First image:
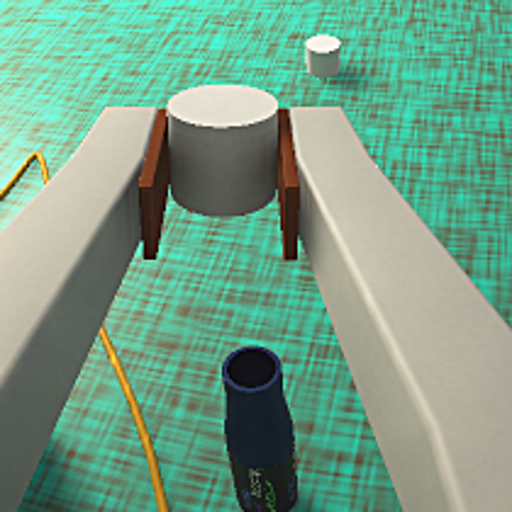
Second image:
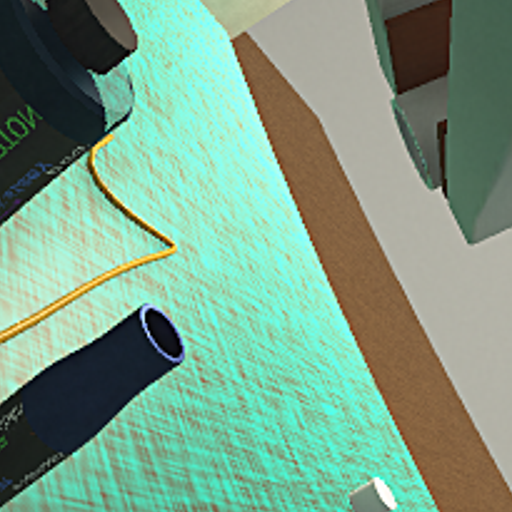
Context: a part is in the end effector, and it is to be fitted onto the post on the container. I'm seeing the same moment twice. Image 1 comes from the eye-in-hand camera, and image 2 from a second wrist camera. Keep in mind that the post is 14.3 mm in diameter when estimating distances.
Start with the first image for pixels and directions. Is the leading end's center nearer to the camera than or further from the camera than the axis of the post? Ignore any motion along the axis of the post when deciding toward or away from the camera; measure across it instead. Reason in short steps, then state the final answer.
The first image: leading end at [223, 191], post at [251, 368]
The second image: leading end at [410, 144], post at [163, 332]
Let g be the gap along the axis, d the offset away from the first image's camera, and s the offset to the right in the first image
s ≈ -1.3 mm
In the first image it looks 31.5 mm out along the axis: 0.58 g + 0.81 d = 31.5
In the second image it looks 54.6 mm out along the axis: 0.9 g + 0.41 d - 0.13 s = 54.6
Solving: g = 63.5 mm, d = -6.6 mm
=> nearer
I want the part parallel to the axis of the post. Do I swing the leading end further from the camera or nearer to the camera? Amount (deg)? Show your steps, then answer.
If it were straight, the part would be seen about 49° from end-on
It's seen about 61° from end-on
Its back end leans 61 - 49 = 12° further from the camera, so its leading end points nearer to the camera
=> 12° further
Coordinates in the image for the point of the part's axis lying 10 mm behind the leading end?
[223, 140]
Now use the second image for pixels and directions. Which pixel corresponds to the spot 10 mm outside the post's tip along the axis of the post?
[199, 307]
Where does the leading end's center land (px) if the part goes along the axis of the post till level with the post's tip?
[143, 326]
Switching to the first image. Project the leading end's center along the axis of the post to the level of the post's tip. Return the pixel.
[249, 391]
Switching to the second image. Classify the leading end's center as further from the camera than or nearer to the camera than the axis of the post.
nearer
